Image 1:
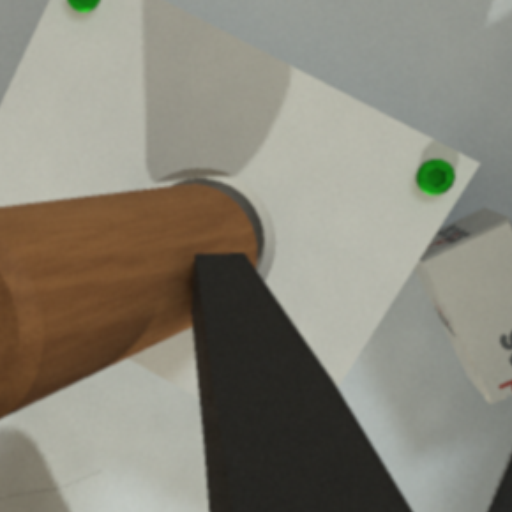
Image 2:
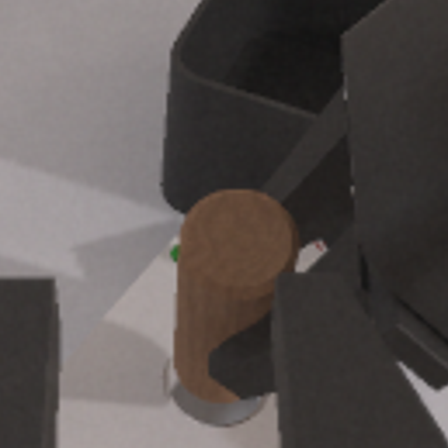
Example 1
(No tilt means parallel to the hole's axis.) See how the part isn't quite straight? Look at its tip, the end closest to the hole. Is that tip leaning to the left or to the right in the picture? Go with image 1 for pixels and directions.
Right
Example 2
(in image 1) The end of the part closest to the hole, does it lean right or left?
It leans right.
